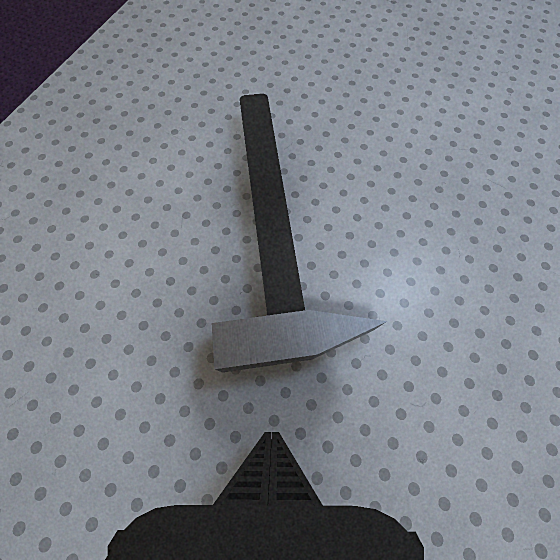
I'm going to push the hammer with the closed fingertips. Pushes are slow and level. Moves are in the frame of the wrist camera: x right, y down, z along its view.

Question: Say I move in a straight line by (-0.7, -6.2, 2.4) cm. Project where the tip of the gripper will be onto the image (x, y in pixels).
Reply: (261, 306)

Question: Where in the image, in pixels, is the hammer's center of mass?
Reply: (281, 320)

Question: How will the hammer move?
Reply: It slides, and turns clockwise by about 25° (seen from above).
